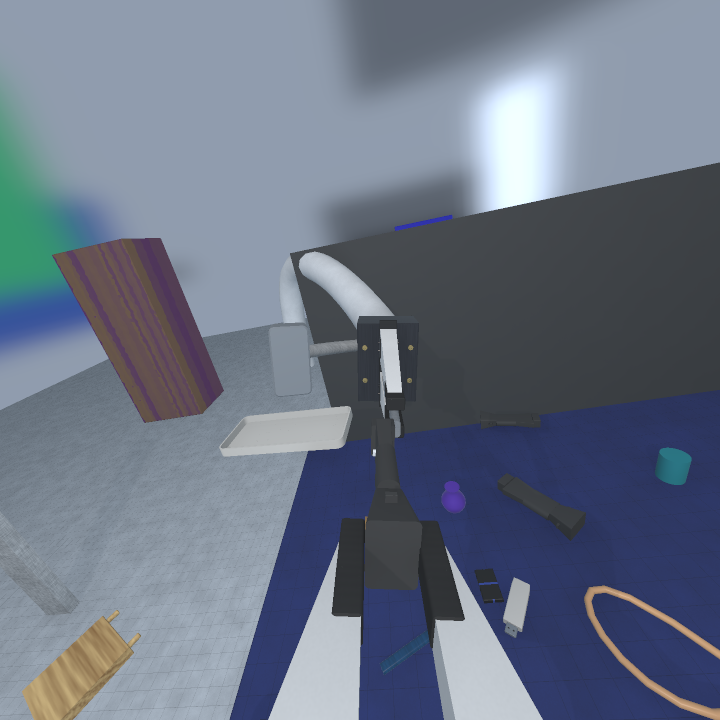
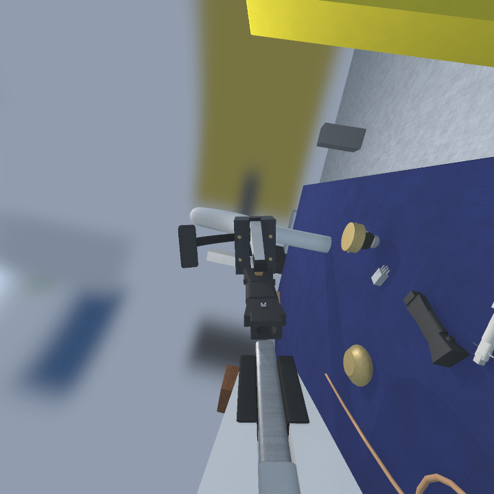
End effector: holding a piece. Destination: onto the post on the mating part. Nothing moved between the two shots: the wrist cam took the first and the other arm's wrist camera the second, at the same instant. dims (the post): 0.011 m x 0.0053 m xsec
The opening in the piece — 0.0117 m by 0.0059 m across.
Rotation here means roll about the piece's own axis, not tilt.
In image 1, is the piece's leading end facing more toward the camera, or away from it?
away
